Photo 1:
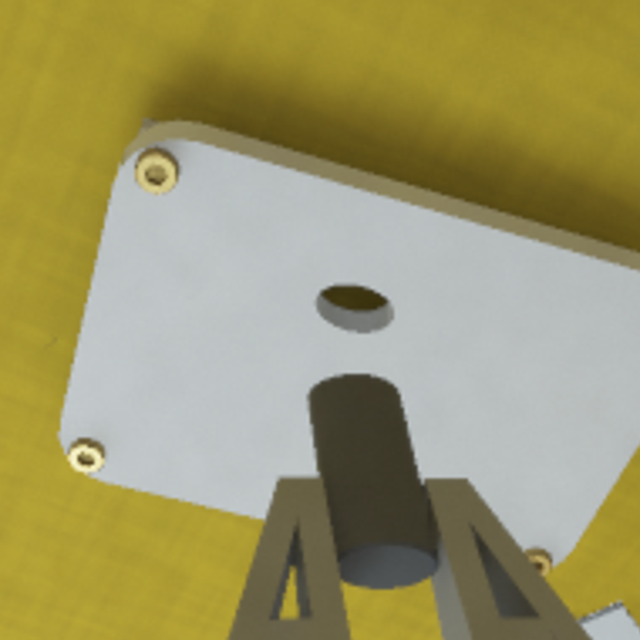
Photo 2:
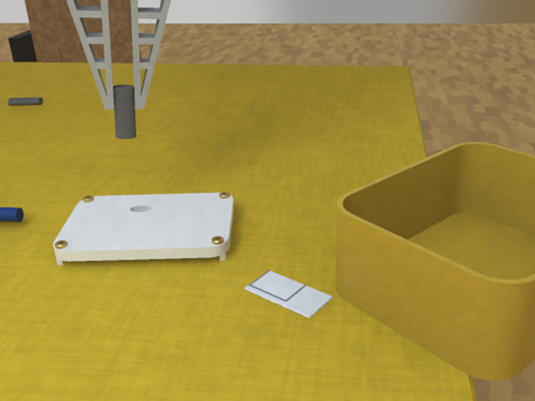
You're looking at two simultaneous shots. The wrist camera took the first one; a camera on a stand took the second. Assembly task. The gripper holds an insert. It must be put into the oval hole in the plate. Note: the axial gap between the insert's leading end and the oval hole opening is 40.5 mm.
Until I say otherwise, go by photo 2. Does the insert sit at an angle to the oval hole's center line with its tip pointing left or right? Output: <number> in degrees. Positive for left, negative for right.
5.1
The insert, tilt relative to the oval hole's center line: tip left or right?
Left
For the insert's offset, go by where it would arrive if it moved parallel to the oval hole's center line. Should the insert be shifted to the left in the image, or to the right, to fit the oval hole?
It should be shifted to the right.
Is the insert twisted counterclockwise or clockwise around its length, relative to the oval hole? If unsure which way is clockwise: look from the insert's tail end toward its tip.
Counterclockwise
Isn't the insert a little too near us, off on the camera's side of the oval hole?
No
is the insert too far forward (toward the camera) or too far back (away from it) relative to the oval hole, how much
too far back, 12.5 mm
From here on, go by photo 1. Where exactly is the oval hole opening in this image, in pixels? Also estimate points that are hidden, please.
(354, 308)
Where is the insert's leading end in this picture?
(353, 395)
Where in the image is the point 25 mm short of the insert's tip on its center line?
(380, 535)
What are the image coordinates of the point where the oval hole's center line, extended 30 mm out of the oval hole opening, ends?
(361, 426)
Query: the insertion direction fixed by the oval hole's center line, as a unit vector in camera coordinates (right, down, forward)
[0.02, -0.67, 0.74]
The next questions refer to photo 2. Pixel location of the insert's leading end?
(126, 137)
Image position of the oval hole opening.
(140, 208)
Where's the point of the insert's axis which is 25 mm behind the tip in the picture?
(124, 94)
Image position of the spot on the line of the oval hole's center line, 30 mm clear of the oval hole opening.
(133, 161)
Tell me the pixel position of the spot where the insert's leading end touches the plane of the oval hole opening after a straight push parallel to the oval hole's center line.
(135, 200)
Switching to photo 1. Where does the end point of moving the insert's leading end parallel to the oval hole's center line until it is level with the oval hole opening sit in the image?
(346, 234)
